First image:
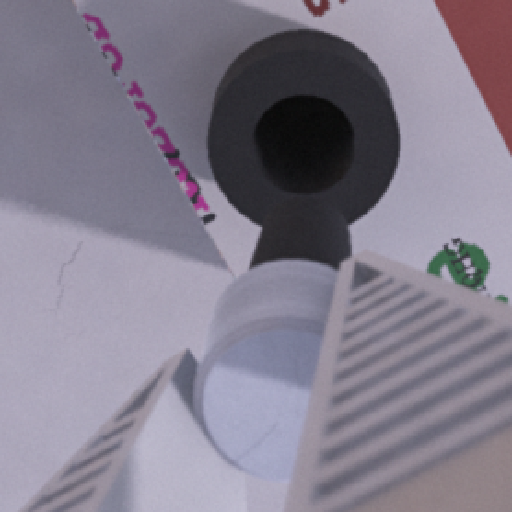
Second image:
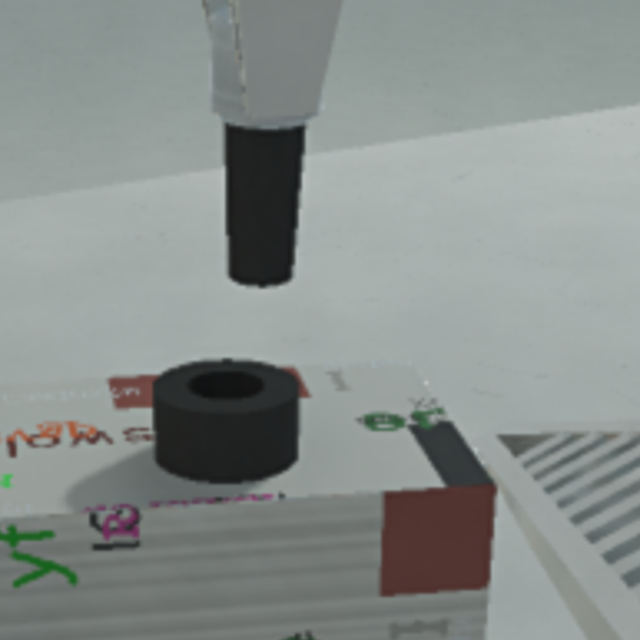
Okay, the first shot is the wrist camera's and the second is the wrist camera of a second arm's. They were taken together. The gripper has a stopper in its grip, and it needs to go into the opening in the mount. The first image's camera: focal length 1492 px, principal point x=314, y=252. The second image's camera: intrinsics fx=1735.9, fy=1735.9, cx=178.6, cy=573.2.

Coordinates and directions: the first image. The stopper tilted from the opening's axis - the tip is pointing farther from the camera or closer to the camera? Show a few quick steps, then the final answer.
If it were straight, the stopper would be seen about 19° from end-on
It's seen about 22° from end-on
Its back end leans 22 - 19 = 3° farther from the camera, so its tip points closer to the camera
Answer: Closer
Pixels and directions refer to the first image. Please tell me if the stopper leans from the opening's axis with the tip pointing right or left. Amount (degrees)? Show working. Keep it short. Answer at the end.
Tip at x=305, y=239
30 mm back along its center line: x=292, y=352
If it were straight, that would be at x=307, y=340
The difference has a component of 15.7 px left
At about 10.27 px/mm, that's 15.7 / 10.27 = 1.5 mm
Its back end leans asin(1.5 / 30) = 3° that way, so its tip points right
Answer: 3 deg right
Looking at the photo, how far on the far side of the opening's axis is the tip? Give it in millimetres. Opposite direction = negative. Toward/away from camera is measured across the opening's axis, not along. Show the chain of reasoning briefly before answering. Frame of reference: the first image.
The first image: tip at x=305, y=239, opening at x=303, y=145
The second image: tip at x=260, y=275, opening at x=226, y=385
Let g be the gap along the axis, d the offset away from the first image's camera, and s the offset to the right in the first image
s ≈ -0.1 mm
In the first image it looks 10.9 mm out along the axis: 0.27 g + 0.96 d = 10.9
In the second image it looks 17.5 mm out along the axis: 0.93 g - 0.11 d + 0.35 s = 17.5
Solving: g = 19.5 mm, d = 5.9 mm
Answer: 5.9
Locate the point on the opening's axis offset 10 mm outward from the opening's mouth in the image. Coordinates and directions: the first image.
x=304, y=167
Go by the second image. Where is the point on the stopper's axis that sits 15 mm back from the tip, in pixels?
x=263, y=184
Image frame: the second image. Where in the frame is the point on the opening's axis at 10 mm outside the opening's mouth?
x=225, y=328
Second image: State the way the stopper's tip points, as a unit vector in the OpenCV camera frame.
[-0.01, 0.85, 0.52]
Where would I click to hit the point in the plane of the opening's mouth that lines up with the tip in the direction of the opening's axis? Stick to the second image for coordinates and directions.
x=259, y=389
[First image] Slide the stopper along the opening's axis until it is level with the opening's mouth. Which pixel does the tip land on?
x=304, y=188
